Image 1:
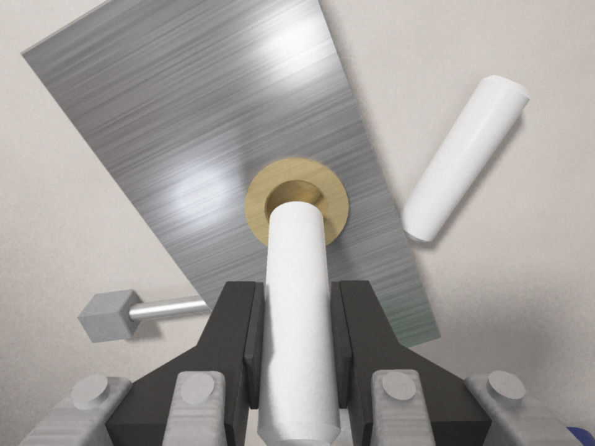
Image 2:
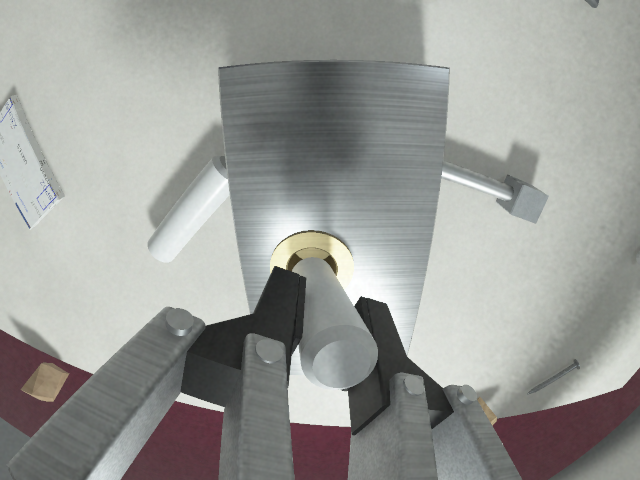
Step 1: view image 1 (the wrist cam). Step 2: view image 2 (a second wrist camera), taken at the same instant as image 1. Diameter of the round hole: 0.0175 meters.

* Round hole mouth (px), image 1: (296, 210)
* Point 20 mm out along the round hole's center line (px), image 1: (296, 246)
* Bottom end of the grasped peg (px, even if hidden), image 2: (311, 276)
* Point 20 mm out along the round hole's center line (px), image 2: (310, 306)
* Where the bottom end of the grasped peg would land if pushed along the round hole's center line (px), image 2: (311, 270)
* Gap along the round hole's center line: 3.7 mm
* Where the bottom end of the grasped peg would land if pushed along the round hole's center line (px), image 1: (296, 209)
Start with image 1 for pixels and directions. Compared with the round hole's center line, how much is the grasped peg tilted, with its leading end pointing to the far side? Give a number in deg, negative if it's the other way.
-19
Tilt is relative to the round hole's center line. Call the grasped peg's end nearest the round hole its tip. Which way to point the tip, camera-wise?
Away from the camera.
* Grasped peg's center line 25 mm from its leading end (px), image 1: (297, 293)
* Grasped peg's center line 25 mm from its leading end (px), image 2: (320, 303)
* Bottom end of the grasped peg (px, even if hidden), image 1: (296, 215)
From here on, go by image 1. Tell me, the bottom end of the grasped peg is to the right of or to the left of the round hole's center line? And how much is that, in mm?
0.0 mm
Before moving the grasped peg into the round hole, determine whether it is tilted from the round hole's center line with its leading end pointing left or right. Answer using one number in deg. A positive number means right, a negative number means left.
0
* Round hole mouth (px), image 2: (311, 270)
